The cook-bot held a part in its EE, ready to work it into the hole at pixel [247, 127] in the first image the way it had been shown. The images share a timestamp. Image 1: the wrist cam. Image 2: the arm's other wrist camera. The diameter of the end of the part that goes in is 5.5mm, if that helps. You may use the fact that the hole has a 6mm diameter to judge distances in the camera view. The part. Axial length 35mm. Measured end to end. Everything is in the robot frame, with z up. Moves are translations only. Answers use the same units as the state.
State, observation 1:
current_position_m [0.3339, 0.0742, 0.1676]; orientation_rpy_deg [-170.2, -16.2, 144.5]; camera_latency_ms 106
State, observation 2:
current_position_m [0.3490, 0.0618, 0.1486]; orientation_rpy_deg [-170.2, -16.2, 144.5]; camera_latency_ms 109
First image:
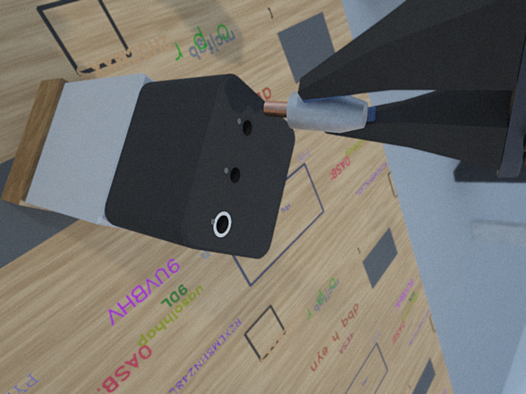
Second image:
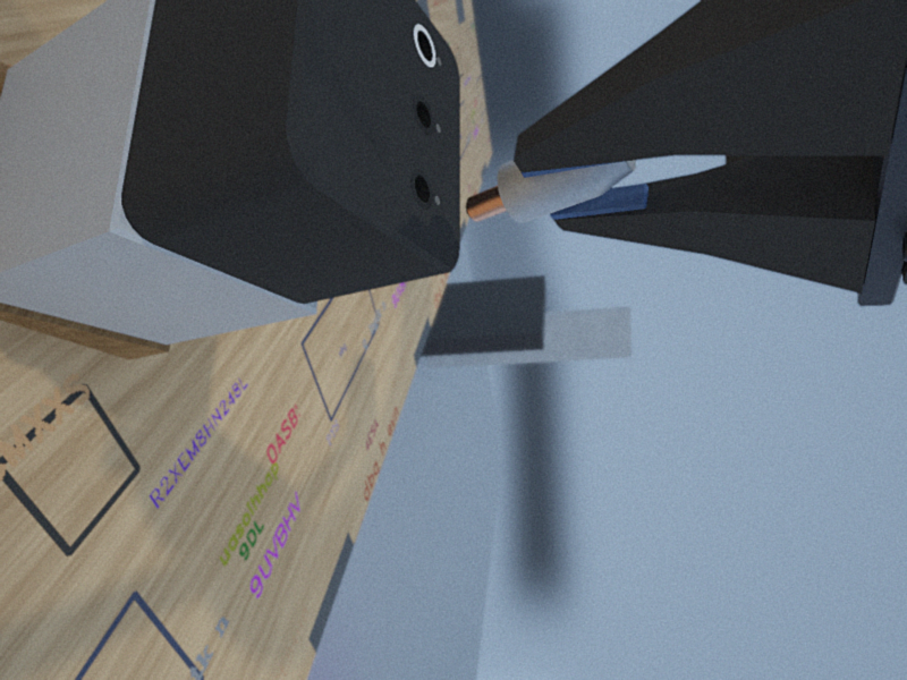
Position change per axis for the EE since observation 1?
[0.0151, -0.0124, -0.0190]
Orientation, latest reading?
[-170.2, -16.2, 144.5]
